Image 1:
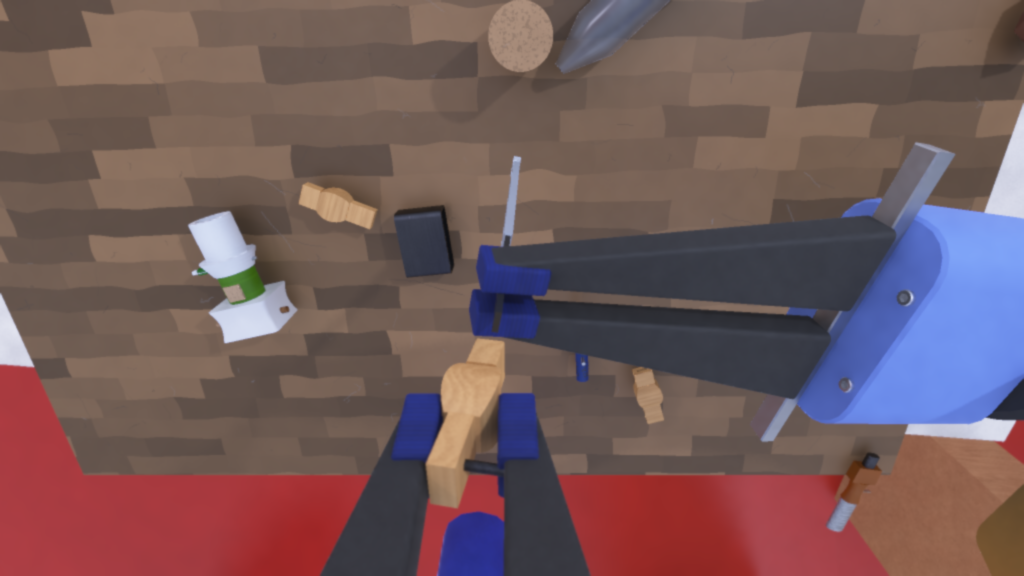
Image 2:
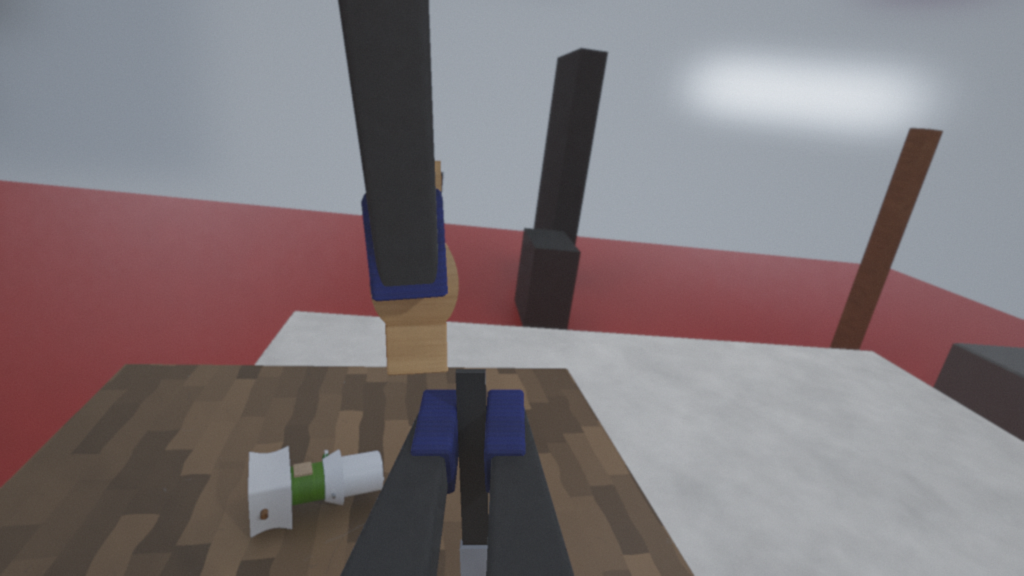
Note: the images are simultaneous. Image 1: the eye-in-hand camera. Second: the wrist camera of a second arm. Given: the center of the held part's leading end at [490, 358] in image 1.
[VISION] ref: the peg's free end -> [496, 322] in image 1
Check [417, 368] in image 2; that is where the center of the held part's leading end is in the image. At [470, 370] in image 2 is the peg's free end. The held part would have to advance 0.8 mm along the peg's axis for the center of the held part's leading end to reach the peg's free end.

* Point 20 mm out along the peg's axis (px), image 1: [490, 373]
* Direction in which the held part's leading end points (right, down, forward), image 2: [0.00, 0.98, 0.19]
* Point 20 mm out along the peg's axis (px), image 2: [468, 280]
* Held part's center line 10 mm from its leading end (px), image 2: [416, 321]
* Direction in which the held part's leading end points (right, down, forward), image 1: [0.19, -0.47, 0.86]
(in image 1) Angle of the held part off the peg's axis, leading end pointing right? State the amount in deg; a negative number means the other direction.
8.5
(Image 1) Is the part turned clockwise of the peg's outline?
No.
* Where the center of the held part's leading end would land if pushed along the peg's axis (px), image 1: [491, 356]
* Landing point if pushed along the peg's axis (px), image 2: [417, 371]
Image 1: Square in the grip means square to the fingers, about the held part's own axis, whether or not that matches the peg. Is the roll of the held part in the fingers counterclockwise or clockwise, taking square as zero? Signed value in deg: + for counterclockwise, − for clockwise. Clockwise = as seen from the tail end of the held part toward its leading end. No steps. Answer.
-0.2
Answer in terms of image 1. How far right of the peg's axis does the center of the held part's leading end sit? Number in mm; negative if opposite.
0
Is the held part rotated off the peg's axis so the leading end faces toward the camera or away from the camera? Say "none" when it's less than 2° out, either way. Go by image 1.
none
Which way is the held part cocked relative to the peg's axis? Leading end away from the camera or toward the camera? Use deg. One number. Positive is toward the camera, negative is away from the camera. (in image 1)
-0.8
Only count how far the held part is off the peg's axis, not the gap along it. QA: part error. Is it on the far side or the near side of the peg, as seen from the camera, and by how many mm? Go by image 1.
Far side, 11 mm
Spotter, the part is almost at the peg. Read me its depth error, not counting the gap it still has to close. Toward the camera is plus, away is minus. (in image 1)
-11 mm
